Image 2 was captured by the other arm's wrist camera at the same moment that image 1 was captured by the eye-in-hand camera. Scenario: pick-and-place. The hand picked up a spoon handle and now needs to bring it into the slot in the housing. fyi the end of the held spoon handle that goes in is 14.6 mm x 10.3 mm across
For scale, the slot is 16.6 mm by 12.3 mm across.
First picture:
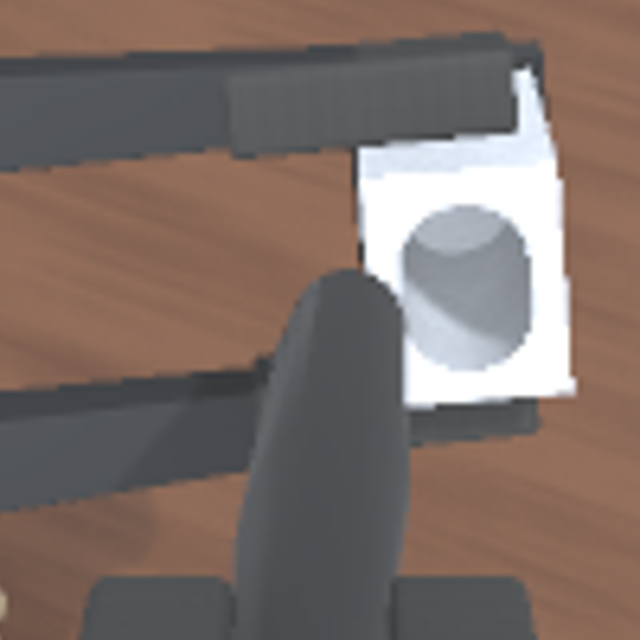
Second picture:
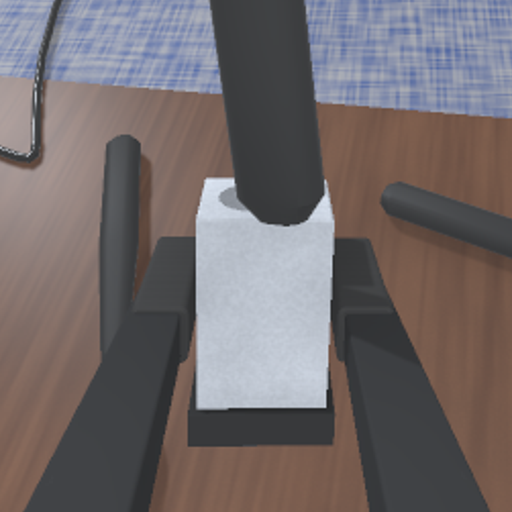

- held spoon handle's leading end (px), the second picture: (283, 216)

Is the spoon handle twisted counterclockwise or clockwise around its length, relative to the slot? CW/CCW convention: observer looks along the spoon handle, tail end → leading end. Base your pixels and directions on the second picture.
clockwise

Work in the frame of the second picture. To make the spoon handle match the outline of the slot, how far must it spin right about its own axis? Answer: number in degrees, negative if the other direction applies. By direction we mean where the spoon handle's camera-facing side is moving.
+29
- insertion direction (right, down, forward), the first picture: [-0.05, -0.24, 0.97]
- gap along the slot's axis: 2 mm
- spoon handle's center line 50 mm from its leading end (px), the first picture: (324, 493)
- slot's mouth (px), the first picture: (466, 289)

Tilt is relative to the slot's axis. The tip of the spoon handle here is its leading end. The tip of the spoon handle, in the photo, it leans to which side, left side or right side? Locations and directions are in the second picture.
right

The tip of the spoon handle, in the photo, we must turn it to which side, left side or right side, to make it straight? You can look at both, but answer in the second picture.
left
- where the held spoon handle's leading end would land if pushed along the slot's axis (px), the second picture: (283, 227)

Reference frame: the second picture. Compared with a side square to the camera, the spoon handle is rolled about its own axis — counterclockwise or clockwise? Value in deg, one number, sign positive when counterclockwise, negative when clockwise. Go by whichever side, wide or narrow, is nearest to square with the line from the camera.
-31

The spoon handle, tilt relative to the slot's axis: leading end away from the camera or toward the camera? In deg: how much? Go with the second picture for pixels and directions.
0 degrees
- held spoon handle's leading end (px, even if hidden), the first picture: (339, 336)
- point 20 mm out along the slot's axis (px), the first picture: (477, 368)
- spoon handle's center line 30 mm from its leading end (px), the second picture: (261, 32)
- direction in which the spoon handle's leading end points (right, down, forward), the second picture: [0.10, 0.96, 0.26]

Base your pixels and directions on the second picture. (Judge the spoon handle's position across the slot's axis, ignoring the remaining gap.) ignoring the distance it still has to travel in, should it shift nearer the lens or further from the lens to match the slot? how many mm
further from the lens, 12 mm

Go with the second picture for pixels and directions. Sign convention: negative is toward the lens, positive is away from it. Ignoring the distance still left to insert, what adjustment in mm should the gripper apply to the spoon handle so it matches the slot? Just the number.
12
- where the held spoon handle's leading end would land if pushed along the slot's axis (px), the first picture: (340, 329)
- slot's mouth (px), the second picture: (266, 197)

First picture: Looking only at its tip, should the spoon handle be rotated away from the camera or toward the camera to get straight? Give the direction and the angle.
Toward the camera, 8°

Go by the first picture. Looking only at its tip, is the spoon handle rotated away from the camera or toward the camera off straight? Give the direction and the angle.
Away from the camera, 8°
